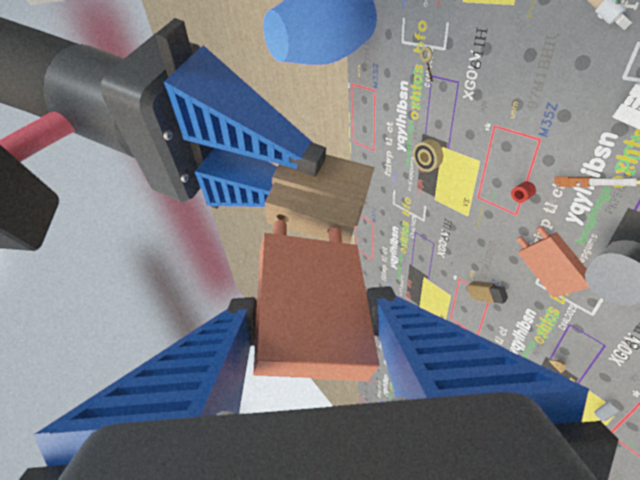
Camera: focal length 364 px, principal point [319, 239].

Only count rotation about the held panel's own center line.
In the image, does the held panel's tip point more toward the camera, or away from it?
away

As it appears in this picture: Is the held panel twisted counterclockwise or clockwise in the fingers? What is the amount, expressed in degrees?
17° clockwise

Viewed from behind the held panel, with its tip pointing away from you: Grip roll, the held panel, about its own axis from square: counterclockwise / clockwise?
clockwise

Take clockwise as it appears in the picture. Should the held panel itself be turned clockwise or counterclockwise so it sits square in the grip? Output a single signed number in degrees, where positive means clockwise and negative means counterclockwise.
-17
